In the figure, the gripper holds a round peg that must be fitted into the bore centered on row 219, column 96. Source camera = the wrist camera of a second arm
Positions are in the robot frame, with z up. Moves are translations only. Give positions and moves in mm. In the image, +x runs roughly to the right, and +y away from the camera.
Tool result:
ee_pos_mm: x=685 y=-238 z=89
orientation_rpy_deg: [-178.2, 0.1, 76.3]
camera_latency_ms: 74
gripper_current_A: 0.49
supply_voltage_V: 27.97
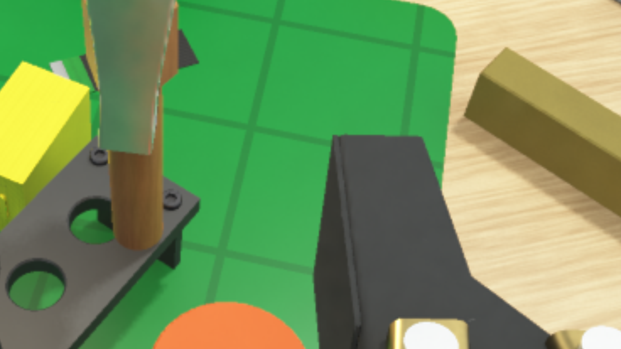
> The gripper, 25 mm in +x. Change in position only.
x=25 y=0 z=0

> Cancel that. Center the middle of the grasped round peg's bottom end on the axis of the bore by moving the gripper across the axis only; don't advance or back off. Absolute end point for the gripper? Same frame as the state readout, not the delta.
x=675 y=-233 z=89
